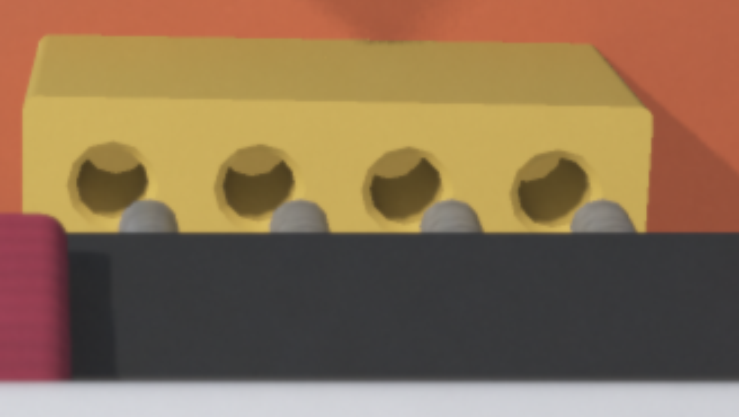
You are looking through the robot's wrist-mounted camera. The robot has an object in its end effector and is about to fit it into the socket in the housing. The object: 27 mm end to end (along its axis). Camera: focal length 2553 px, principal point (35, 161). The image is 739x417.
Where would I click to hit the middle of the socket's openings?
(333, 190)
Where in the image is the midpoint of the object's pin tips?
(374, 226)
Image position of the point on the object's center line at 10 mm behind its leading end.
(399, 307)
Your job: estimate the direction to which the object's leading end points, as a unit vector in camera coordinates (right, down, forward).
[0.00, -0.38, 0.93]
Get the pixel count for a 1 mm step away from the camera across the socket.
17.8
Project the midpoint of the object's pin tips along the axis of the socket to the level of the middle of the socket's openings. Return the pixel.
(369, 210)
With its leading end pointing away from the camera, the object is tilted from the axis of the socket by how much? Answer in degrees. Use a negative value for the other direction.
-9
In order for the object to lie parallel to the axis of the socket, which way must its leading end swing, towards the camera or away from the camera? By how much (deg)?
9 deg away
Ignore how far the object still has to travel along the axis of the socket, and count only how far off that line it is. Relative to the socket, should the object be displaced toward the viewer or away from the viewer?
Toward the viewer
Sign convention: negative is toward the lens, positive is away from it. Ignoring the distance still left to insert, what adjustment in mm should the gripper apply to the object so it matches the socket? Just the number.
-1.7
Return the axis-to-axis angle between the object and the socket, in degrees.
9
